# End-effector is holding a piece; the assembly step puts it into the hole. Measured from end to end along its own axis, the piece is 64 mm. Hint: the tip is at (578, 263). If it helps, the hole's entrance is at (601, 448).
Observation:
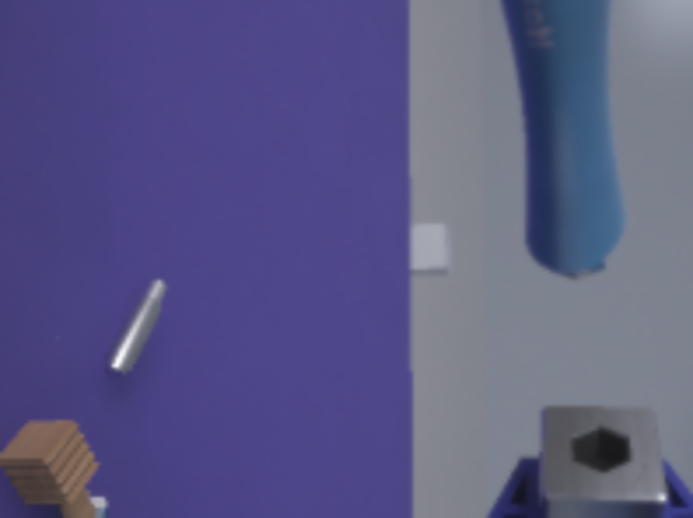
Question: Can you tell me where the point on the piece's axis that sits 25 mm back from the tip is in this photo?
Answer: (560, 33)

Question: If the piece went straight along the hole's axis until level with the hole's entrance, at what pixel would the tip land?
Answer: (569, 414)

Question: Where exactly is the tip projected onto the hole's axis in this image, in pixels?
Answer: (615, 295)

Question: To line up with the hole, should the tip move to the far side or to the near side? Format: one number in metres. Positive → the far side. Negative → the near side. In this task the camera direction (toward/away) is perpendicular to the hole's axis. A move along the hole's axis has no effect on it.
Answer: -0.006

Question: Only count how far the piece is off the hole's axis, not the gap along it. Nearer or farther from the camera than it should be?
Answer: farther

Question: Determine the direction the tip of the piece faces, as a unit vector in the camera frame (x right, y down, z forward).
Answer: [0.11, 0.74, 0.67]

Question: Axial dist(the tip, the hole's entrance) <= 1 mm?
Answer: no

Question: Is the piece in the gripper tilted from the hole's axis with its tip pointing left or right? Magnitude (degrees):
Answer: right, 6°

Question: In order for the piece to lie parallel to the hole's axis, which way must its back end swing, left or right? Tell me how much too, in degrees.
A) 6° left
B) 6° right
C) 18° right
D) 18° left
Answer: B
